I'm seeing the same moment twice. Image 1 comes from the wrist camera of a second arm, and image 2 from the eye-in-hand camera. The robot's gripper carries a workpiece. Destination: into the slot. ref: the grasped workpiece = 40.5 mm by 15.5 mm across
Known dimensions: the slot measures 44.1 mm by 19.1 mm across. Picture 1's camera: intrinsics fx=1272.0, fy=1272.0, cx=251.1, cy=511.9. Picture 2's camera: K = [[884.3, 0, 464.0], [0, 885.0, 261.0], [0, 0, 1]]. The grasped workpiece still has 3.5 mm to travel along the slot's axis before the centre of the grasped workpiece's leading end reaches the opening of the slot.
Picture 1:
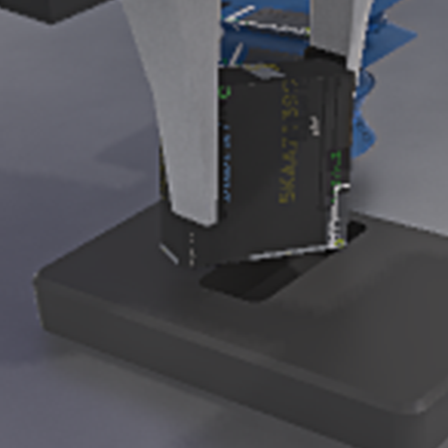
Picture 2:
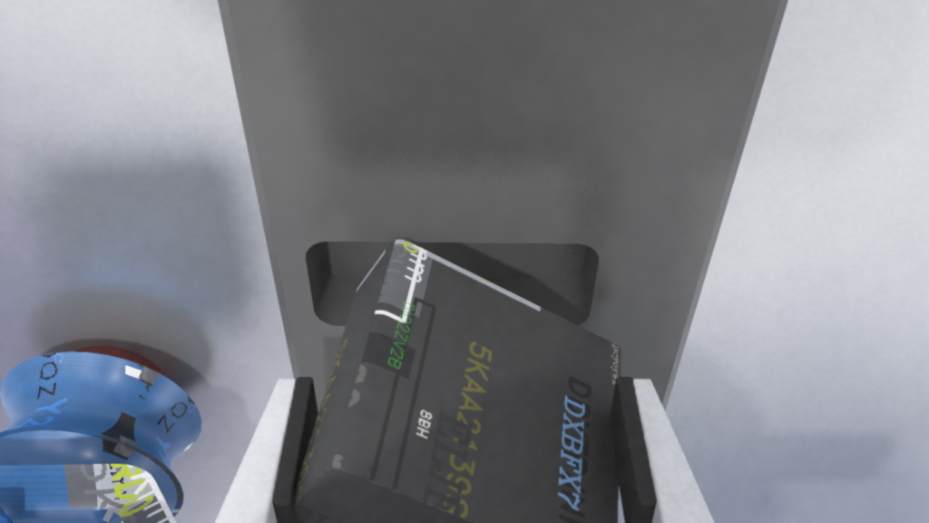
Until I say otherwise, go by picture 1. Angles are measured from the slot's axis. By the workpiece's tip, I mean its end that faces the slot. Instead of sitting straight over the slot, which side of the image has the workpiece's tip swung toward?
Left

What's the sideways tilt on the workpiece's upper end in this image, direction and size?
Right, 5.1°

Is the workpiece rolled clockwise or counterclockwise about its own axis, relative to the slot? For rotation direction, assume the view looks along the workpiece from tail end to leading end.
clockwise

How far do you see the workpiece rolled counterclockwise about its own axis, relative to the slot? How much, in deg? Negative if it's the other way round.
-28.3

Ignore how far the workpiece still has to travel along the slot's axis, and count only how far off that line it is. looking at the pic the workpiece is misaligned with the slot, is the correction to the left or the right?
to the right

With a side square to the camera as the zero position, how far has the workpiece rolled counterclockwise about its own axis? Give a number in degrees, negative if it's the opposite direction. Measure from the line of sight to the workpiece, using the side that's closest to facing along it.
23.9

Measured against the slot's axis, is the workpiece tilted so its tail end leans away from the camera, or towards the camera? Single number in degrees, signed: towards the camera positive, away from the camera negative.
-6.2

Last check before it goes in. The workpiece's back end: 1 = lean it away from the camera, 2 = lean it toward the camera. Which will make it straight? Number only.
2

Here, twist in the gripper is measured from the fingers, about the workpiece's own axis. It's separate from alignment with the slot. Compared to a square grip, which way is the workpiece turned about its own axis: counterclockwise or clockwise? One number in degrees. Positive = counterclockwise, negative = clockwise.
-29.1

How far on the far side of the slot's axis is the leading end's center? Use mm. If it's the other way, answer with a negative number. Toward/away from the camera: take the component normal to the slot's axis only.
-2.0

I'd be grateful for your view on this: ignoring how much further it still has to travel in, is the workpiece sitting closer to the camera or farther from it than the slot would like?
closer
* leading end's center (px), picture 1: (254, 246)
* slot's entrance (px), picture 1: (284, 253)
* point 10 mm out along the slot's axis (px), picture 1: (282, 213)
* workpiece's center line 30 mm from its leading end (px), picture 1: (256, 112)
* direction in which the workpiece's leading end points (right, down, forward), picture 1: [-0.02, 0.85, 0.53]
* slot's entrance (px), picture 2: (452, 286)
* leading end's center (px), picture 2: (489, 321)
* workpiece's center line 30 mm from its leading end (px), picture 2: (462, 492)
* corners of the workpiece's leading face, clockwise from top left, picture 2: (395, 234), (626, 349), (570, 395), (352, 293)
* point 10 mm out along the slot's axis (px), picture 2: (451, 336)
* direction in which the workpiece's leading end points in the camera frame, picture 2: [0.14, -0.70, 0.70]
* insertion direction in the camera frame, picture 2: [0.00, -0.71, 0.70]
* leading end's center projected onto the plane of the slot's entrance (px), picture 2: (489, 304)
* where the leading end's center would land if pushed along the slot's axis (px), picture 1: (255, 260)
